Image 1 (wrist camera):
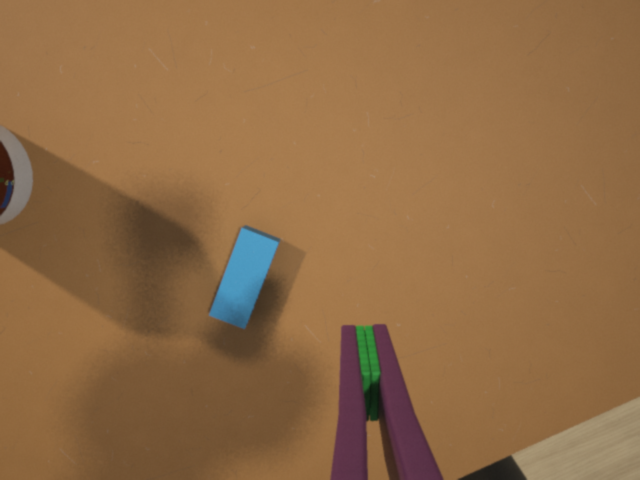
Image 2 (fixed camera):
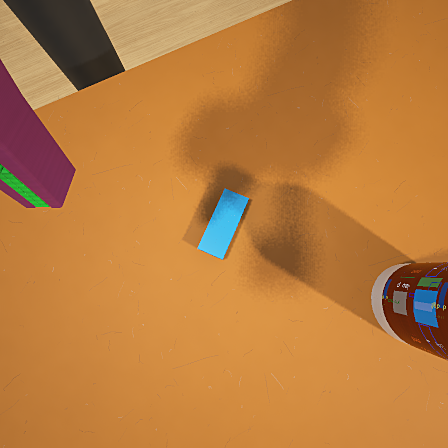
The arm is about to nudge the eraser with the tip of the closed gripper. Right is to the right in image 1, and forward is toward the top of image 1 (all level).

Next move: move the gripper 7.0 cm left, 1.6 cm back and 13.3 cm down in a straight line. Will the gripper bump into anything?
Yes.
